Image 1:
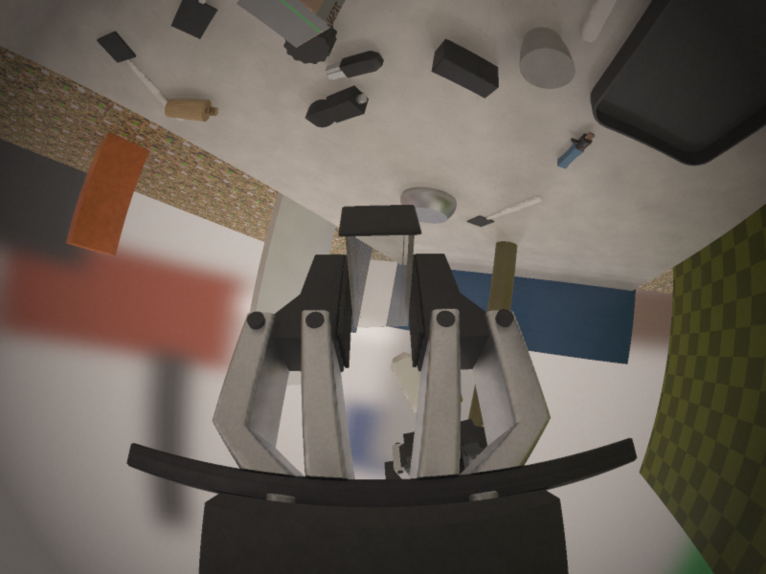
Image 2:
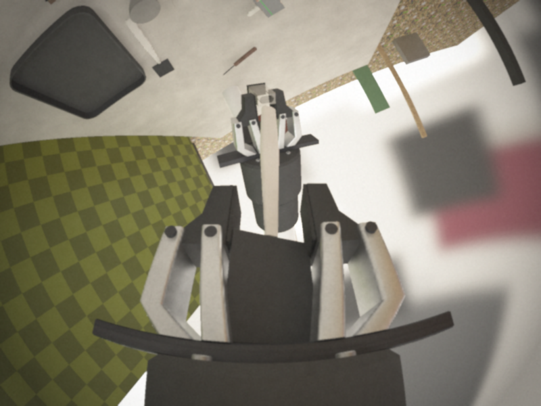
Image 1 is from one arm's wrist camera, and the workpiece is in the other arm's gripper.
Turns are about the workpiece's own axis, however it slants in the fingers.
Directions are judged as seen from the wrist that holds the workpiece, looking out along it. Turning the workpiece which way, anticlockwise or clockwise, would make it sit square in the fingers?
Anticlockwise
